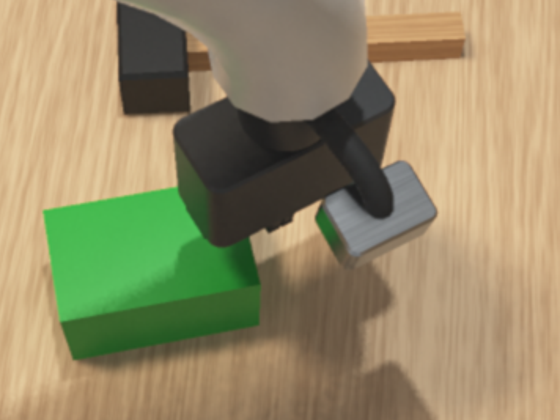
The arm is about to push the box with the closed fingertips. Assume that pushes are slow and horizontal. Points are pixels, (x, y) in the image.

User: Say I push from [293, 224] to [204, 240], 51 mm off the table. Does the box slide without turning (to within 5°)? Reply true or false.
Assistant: true
